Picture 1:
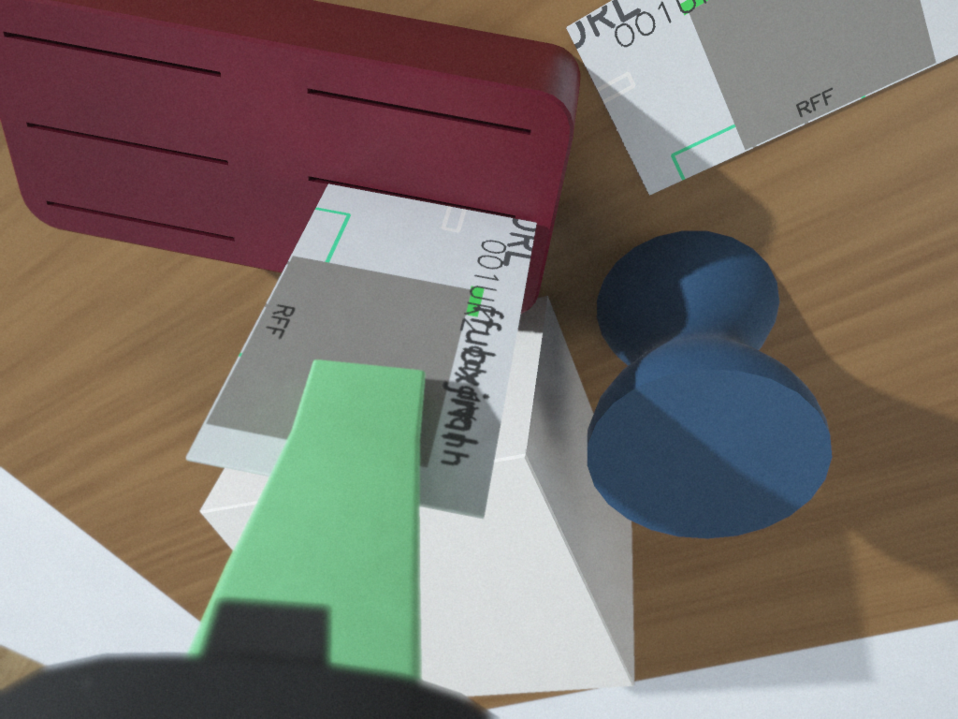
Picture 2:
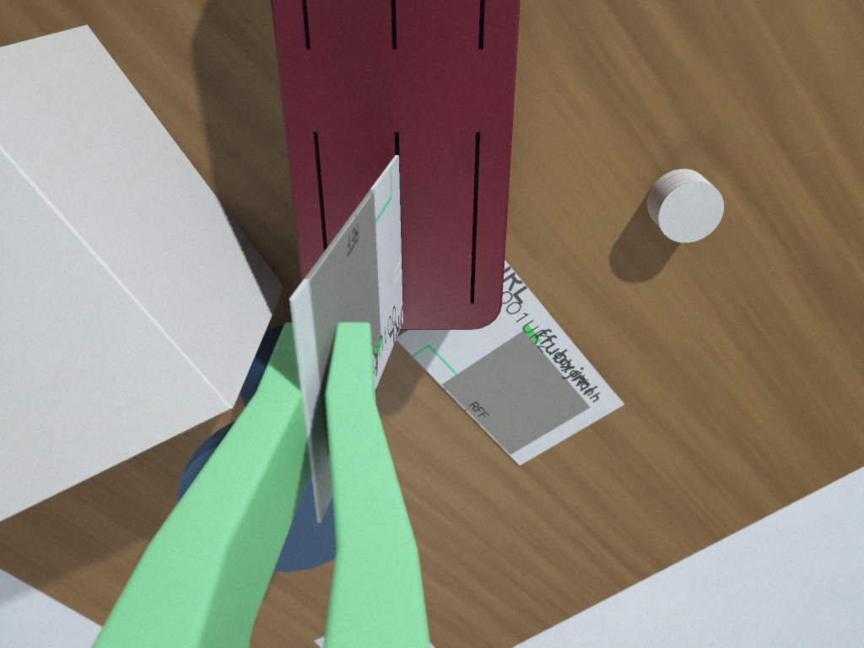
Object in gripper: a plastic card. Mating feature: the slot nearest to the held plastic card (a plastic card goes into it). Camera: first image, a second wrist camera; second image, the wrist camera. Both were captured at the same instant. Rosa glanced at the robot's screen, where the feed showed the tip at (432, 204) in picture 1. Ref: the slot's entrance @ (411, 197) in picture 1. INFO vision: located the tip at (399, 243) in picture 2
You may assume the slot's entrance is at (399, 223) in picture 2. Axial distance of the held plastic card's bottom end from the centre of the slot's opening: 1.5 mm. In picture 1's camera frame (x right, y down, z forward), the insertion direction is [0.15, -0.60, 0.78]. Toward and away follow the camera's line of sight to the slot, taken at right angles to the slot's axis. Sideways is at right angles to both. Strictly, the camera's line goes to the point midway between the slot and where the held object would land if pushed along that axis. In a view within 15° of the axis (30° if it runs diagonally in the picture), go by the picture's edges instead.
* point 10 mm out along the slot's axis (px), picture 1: (402, 215)

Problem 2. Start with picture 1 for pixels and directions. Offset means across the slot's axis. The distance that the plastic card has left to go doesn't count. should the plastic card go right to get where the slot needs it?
no

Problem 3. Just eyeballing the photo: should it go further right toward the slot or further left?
It should go further left.
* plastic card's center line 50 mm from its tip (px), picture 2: (356, 328)
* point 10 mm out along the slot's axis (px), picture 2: (397, 236)
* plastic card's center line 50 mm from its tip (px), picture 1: (384, 343)
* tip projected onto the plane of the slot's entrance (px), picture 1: (433, 201)

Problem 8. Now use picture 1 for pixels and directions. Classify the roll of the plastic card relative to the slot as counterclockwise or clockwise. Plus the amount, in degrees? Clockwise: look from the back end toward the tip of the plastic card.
0°
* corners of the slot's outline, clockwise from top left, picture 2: (394, 135), (399, 135), (403, 301), (399, 301)
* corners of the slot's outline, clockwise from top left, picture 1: (312, 176), (511, 214), (510, 219), (312, 181)
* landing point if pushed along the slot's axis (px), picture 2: (400, 241)

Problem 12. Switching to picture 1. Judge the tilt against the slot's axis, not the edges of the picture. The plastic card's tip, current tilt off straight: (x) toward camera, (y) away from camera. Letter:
x

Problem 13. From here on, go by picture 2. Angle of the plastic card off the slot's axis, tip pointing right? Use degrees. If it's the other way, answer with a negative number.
9
